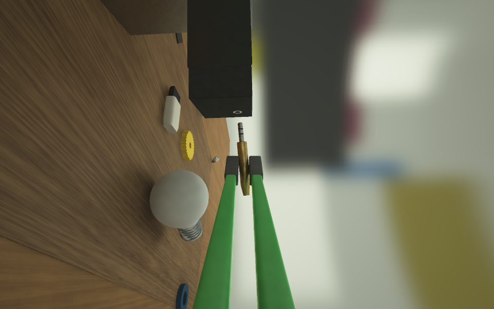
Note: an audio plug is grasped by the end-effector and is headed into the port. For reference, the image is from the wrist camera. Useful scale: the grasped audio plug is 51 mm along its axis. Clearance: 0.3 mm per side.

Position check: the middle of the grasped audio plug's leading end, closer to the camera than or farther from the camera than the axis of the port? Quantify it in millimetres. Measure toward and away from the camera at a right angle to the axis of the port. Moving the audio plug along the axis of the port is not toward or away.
Unclear from this view: somewhere between 9.0 mm closer and 2.0 mm farther. I'd look again from closer, or from another side.
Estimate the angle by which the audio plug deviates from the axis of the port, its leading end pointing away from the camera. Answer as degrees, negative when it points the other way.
-0.8
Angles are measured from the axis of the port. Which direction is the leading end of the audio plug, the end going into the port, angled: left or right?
left
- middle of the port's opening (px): x=237, y=112
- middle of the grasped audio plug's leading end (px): x=240, y=122
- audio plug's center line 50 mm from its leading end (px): x=246, y=193
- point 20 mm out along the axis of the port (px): x=238, y=139
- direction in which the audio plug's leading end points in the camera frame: [-0.09, -0.99, 0.09]
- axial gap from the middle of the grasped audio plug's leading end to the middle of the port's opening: 7.9 mm
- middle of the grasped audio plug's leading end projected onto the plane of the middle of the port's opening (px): x=239, y=111
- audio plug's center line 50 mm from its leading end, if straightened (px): x=241, y=193
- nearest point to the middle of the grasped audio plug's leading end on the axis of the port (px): x=237, y=122
